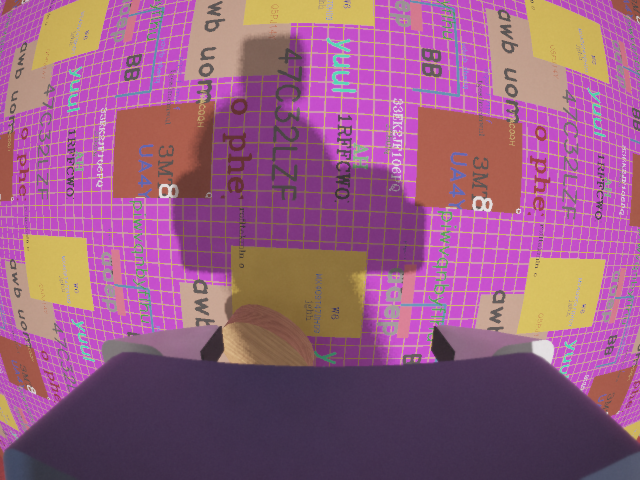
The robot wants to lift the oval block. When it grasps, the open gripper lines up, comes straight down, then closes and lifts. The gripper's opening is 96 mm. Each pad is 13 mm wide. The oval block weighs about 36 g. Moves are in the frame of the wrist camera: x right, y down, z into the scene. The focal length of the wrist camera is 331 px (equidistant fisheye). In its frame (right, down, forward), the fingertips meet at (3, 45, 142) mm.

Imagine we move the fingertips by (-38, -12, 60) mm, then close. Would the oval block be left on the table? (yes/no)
yes

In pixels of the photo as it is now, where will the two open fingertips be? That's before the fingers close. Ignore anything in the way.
(193, 290) and (341, 293)
